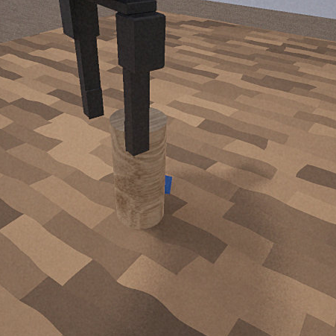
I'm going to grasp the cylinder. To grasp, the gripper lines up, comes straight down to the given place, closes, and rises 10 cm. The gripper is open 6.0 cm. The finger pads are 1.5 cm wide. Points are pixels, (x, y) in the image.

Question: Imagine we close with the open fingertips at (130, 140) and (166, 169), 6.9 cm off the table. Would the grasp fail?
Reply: No.
